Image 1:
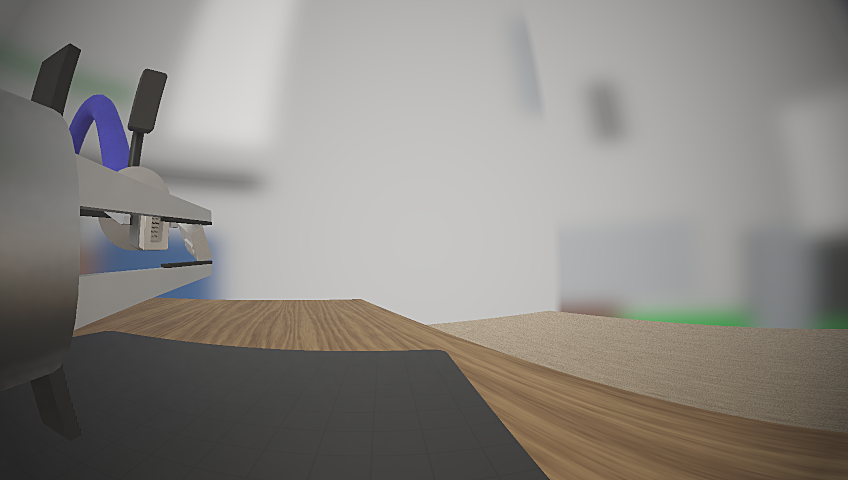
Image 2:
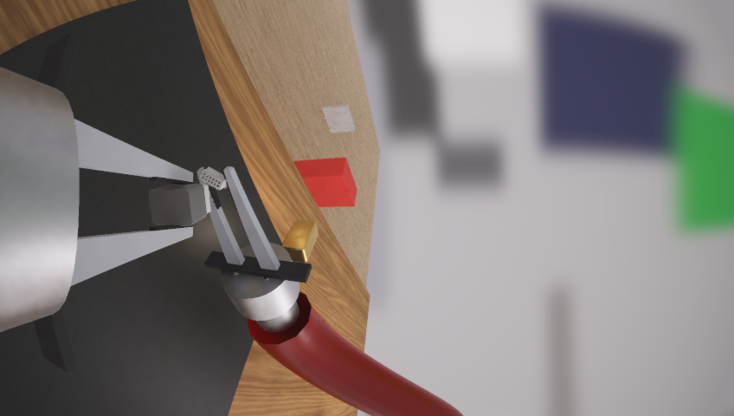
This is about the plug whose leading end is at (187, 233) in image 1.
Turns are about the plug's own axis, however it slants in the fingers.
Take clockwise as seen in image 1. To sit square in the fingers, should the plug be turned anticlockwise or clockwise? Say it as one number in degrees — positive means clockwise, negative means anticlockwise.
+31
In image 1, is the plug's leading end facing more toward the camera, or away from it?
Away
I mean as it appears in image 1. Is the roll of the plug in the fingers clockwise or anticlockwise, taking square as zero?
Anticlockwise
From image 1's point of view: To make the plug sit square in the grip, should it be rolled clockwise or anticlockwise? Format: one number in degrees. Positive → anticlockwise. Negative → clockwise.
-31
